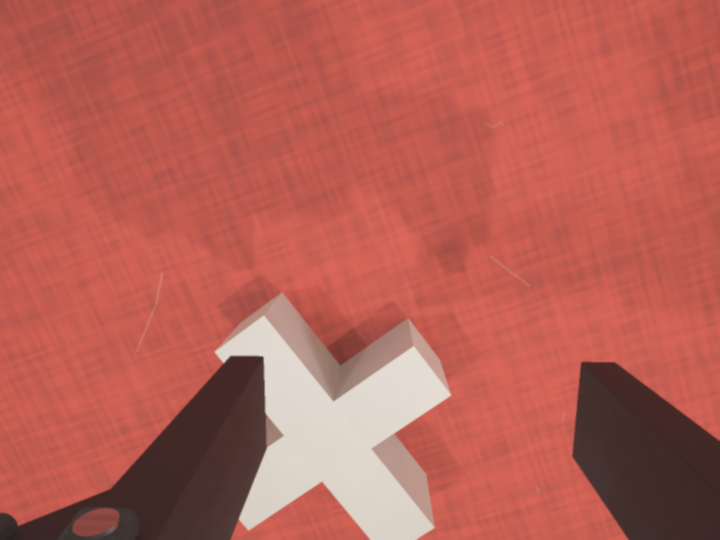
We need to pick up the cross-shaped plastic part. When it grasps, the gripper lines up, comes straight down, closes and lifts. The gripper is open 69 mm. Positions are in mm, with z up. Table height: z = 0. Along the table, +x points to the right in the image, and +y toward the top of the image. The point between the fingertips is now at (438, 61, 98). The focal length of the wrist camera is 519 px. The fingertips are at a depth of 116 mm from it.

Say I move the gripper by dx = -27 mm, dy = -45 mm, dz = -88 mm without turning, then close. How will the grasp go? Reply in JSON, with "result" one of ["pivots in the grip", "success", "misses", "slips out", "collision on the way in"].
{"result": "success"}
